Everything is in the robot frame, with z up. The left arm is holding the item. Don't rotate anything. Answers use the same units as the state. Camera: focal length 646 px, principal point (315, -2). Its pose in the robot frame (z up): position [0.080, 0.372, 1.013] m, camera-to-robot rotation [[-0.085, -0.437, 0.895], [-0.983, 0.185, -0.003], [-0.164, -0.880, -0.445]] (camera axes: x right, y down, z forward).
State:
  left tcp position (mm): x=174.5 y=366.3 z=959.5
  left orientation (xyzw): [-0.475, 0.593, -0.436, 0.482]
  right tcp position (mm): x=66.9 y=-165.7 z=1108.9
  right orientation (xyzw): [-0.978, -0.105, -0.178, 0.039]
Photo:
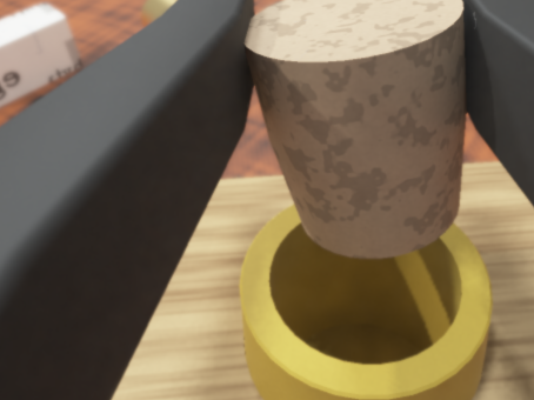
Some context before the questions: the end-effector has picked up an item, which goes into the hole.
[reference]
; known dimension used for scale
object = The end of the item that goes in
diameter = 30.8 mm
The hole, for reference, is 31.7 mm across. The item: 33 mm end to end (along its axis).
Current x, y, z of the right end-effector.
x=66.9 y=-165.7 z=1108.9
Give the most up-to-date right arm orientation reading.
[-0.978, -0.105, -0.178, 0.039]
